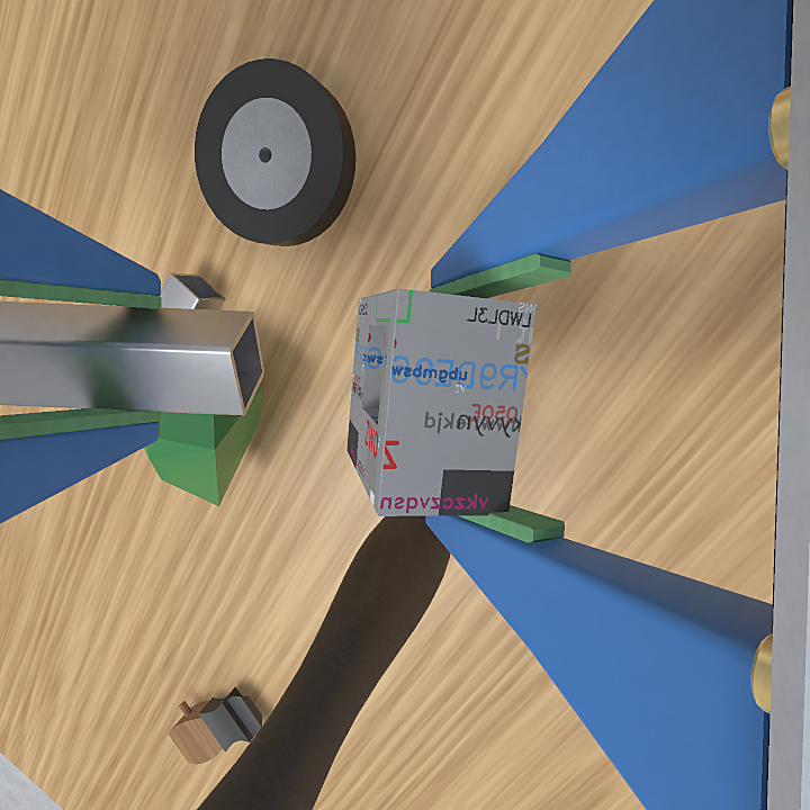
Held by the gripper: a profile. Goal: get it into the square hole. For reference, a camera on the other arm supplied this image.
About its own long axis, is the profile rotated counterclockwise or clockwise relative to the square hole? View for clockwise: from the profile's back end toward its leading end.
clockwise

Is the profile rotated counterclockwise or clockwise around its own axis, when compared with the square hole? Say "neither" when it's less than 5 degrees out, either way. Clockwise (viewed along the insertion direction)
clockwise

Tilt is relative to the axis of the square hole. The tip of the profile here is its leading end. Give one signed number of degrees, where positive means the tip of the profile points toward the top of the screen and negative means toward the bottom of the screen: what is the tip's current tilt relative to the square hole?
2

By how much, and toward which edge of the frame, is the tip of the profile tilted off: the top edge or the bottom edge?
2° toward the top edge

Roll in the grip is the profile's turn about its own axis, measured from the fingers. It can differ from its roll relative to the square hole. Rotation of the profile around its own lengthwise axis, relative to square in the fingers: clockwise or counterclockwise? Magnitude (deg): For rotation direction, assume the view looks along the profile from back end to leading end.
28 degrees clockwise

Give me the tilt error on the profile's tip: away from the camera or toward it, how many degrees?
Toward the camera, 15°

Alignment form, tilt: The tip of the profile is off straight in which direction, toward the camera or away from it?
The tip is off straight by 15° toward the camera.

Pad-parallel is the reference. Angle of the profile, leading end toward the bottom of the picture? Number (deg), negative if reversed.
-3

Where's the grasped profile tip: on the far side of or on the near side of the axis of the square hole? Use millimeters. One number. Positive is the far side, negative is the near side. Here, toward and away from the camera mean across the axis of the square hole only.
17

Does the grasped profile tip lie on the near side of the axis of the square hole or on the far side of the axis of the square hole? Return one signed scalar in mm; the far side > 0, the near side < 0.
17
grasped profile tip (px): (248, 362)
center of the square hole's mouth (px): (373, 371)
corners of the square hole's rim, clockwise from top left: (369, 325), (386, 326), (377, 425), (362, 407)
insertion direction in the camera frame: [0.97, 0.05, 0.25]
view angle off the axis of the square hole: 79 degrees
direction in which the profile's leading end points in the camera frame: [1.00, 0.04, 0.00]
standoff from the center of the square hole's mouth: 21 mm
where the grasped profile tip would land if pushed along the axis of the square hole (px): (357, 370)
